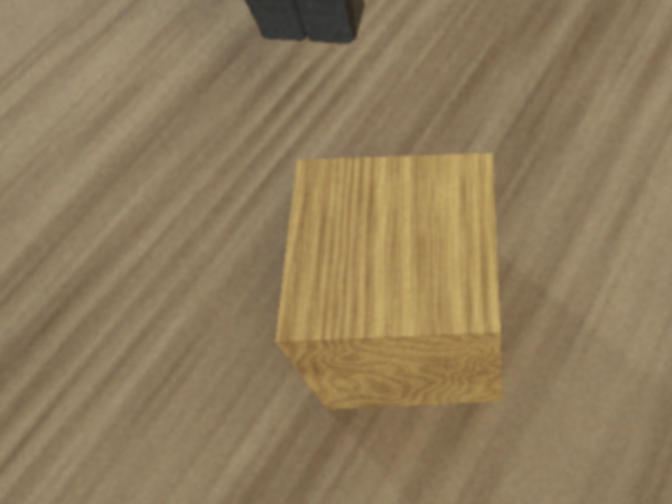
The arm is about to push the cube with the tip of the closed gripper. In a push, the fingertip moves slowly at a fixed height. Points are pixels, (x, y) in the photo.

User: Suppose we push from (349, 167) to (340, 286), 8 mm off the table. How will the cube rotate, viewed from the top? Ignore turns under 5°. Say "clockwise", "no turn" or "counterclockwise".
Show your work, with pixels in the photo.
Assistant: In the photo, it goes mostly down.
The center of mass is at (405, 287). Projected to the push's height, it's at (412, 312).
The push's line passes left of the center of mass.
Pushing down, left of the center of mass, turns it counterclockwise.
Answer: counterclockwise
